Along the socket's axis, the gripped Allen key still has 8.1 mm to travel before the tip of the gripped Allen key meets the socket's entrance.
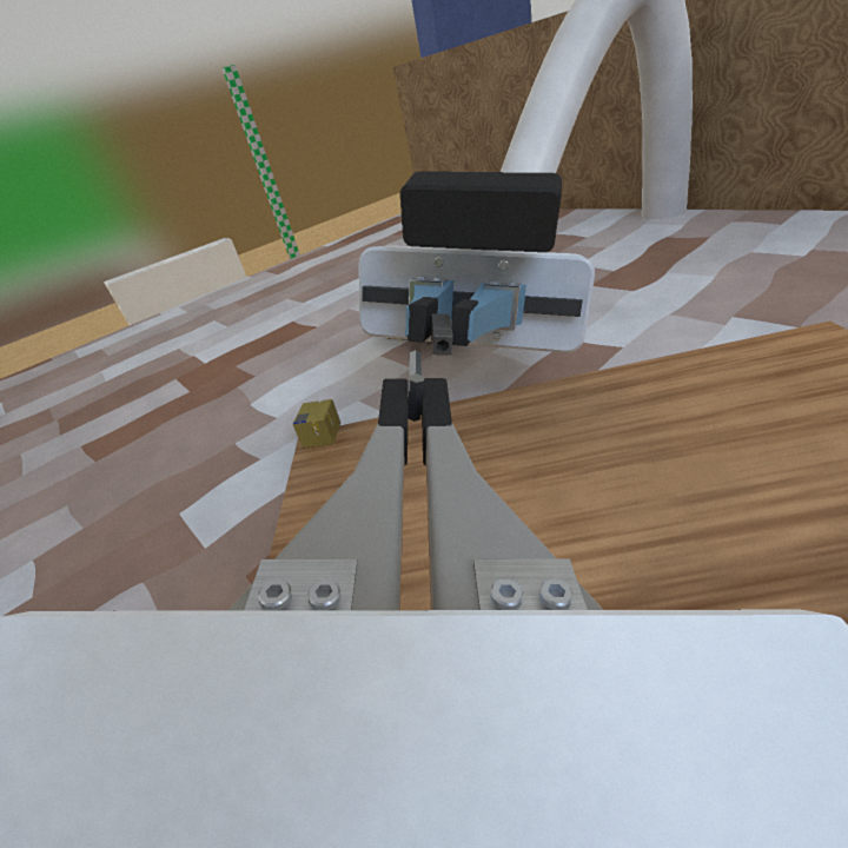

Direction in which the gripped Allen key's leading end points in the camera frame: [0.01, -0.60, 0.80]
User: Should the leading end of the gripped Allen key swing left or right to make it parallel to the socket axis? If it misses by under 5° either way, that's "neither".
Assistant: neither
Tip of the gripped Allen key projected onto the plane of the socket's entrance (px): [415, 346]
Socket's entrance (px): [442, 345]
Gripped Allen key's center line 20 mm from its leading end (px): [415, 386]
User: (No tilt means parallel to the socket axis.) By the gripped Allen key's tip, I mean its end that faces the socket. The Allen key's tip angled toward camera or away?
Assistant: toward
